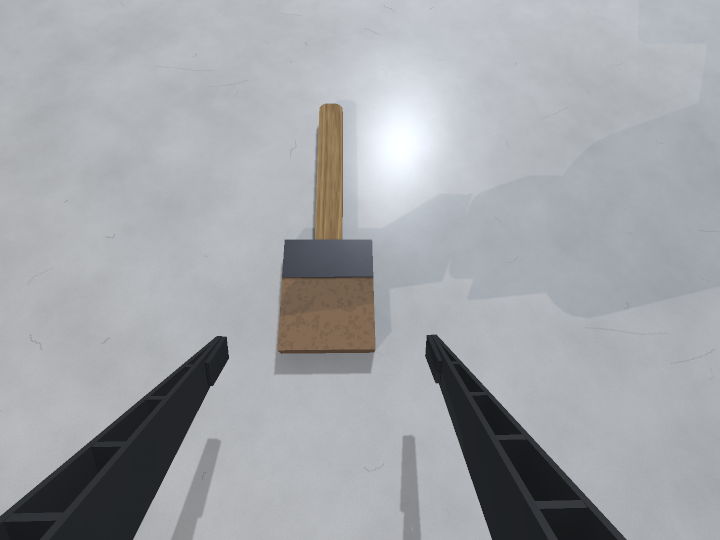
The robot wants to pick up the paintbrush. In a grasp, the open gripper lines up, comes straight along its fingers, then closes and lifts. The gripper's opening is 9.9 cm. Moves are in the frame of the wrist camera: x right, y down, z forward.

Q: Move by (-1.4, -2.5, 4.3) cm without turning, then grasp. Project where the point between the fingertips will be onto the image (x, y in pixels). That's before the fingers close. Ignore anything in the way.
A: (311, 292)

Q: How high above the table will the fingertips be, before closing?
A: 1.0 cm

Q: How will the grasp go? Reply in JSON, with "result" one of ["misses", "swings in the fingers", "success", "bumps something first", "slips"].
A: {"result": "success"}

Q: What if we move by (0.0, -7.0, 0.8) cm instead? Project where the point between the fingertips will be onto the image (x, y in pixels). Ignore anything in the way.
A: (329, 209)

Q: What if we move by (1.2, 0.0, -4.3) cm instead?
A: (349, 370)

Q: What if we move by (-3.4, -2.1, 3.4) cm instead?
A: (275, 299)

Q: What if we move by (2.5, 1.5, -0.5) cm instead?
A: (378, 379)

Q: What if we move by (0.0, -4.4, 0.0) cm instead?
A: (327, 259)

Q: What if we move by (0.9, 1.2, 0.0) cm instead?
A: (346, 371)

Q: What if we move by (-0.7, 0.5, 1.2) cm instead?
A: (317, 351)

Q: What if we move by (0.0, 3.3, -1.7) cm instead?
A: (324, 425)
